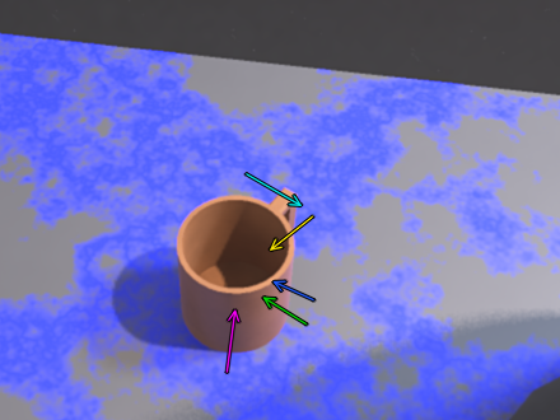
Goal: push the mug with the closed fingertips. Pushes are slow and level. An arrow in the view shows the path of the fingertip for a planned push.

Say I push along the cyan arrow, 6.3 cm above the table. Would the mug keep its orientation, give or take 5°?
No
